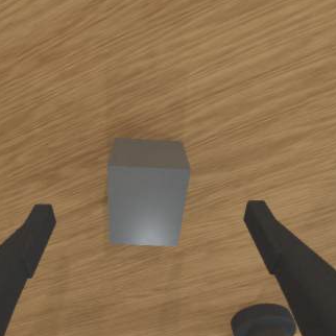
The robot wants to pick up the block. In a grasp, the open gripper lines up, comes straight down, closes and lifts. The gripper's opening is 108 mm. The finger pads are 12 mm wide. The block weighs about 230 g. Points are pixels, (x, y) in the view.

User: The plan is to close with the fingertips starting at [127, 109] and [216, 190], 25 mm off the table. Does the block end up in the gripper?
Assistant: No
